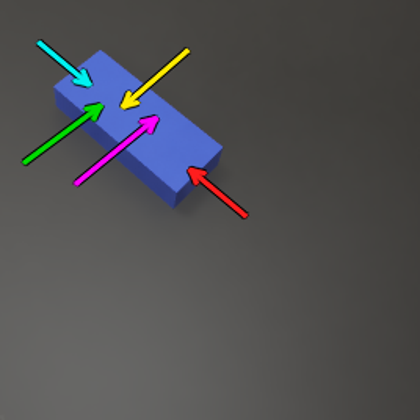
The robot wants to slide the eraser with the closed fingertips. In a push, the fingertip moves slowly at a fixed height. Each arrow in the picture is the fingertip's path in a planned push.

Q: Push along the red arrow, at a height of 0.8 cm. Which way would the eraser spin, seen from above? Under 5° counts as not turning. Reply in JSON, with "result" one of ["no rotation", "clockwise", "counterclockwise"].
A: {"result": "no rotation"}
